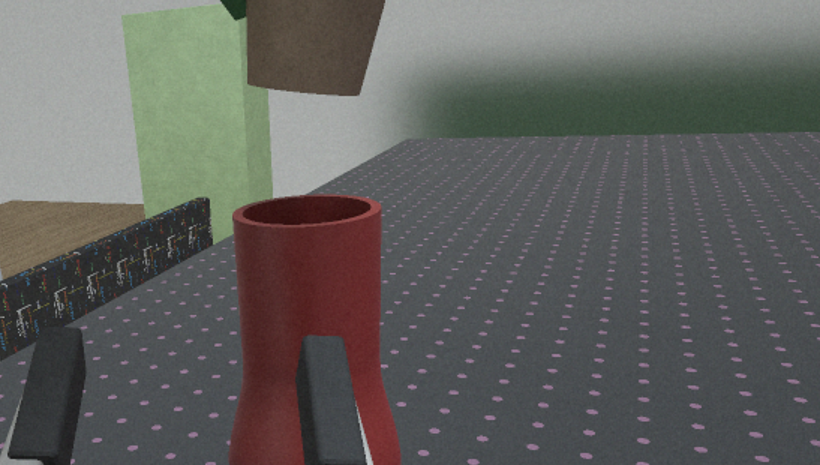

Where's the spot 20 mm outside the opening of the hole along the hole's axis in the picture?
(303, 122)

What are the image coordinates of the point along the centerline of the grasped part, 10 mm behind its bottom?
(309, 41)

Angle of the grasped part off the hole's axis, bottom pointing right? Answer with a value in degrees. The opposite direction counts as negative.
-9

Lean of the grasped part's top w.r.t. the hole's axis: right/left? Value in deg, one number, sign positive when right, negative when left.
9

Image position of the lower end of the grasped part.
(303, 89)

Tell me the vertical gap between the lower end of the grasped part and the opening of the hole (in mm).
27

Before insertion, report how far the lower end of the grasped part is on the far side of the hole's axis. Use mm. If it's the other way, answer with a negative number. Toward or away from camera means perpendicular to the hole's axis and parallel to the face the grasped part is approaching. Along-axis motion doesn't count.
1

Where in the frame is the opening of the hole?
(305, 209)

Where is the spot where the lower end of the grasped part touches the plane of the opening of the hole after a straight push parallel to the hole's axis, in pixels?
(306, 208)
